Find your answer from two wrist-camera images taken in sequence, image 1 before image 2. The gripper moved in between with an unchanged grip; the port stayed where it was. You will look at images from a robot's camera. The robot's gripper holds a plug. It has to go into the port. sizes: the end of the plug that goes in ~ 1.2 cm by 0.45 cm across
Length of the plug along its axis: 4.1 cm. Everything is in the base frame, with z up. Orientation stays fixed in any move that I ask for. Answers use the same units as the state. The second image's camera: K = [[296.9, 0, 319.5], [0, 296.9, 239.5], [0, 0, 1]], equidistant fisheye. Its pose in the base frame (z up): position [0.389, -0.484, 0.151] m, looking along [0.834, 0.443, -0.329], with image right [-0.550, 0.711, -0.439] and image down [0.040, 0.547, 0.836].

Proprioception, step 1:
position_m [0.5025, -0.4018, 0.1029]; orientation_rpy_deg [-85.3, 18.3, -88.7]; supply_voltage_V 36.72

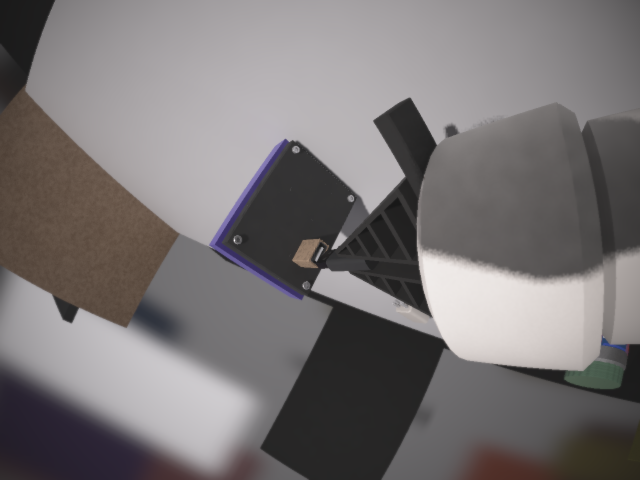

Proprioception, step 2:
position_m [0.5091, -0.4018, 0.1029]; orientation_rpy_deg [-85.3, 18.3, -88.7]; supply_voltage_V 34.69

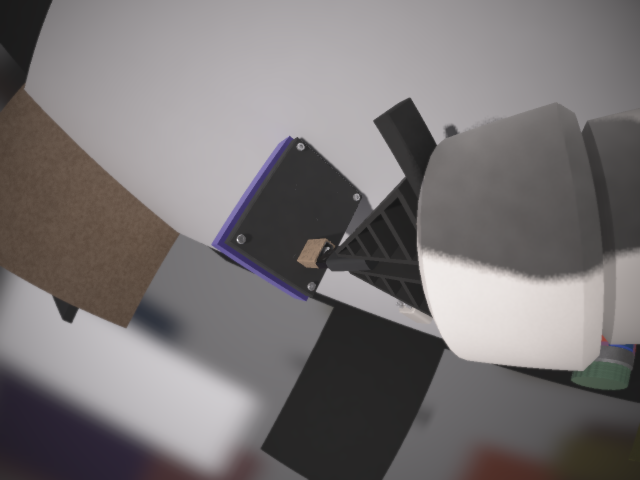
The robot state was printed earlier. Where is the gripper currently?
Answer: [0.5091, -0.4018, 0.1029]
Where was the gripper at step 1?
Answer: [0.5025, -0.4018, 0.1029]
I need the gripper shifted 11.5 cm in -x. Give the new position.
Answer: [0.3941, -0.4018, 0.1029]
